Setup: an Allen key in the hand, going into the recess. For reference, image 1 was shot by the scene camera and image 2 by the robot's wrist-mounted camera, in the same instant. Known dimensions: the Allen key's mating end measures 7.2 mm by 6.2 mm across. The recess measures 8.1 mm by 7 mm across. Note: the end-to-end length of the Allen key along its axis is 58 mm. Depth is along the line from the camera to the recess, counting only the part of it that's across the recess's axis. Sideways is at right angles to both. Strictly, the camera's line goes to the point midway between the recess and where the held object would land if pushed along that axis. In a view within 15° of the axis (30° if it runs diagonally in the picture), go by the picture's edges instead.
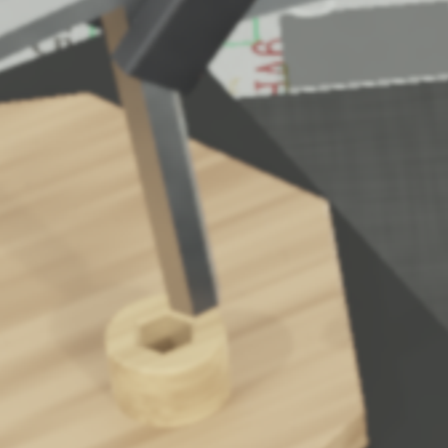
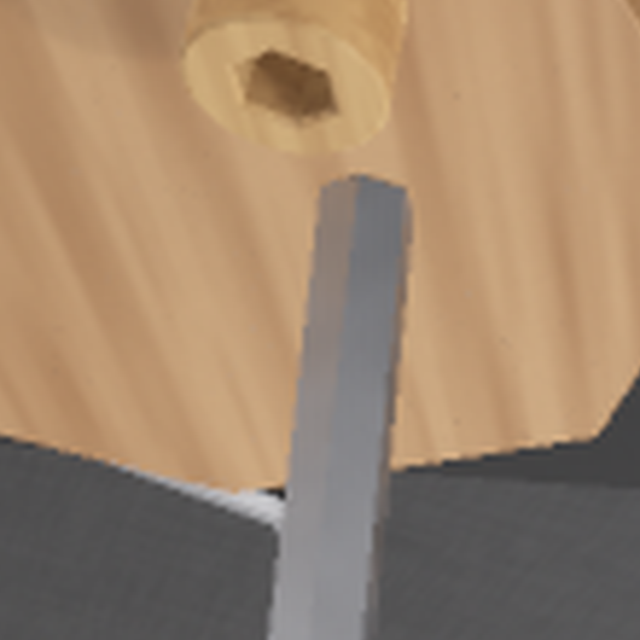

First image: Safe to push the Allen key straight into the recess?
Not yet. Swing the Allen key's tail end 4 deg right and 5 deg away from the camera, pivoting on its leading end. Shift the Allen key 0.45 cm left and 0.71 cm away from the camera. Then push it straight in.
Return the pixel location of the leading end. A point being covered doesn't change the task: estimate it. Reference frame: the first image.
[195, 300]
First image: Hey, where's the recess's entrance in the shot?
[164, 331]
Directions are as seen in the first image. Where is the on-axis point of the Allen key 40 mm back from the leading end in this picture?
[143, 66]
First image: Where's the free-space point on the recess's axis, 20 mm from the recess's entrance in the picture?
[147, 212]
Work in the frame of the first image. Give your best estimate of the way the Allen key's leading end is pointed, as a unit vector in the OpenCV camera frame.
[0.08, 0.65, 0.76]
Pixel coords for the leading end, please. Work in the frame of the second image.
[368, 196]
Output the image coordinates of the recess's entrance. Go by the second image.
[284, 90]
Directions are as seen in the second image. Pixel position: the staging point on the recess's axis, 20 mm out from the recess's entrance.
[236, 306]
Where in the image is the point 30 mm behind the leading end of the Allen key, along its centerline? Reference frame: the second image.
[329, 569]
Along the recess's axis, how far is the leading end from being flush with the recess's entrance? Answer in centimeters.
1.04 cm
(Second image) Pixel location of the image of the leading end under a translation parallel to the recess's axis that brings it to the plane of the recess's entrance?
[389, 85]
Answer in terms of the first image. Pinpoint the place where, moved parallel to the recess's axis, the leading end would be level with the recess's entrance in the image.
[203, 362]
